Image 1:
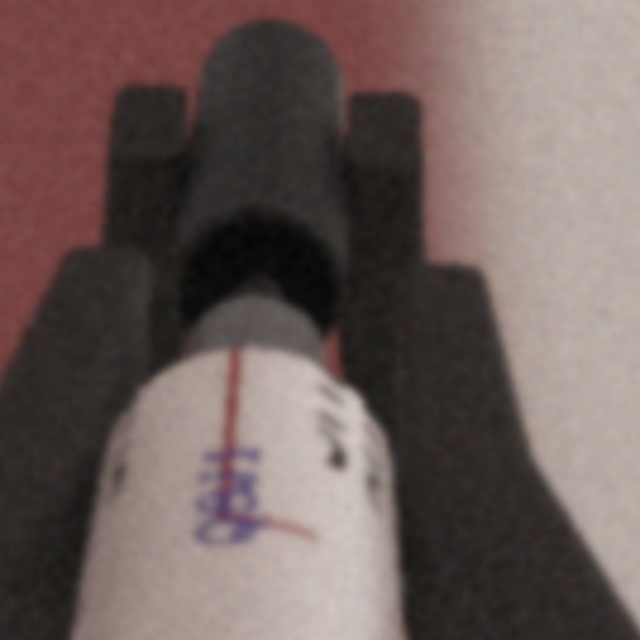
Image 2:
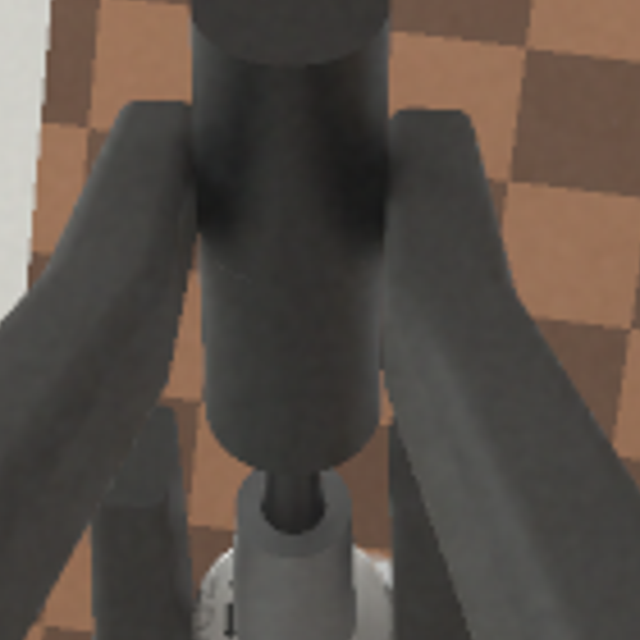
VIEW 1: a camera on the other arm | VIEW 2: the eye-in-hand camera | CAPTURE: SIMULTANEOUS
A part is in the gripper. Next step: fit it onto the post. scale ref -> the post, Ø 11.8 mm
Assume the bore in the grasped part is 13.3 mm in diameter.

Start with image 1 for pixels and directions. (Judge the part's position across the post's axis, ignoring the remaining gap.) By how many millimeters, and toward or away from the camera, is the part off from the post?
2.4 mm away from the camera.
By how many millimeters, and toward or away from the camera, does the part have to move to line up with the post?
2.4 mm toward the camera.
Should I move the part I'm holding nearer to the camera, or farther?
I should move it nearer.
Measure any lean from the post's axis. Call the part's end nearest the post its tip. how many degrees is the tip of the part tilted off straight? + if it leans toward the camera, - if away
-3°
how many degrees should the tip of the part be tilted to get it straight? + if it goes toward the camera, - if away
+3°
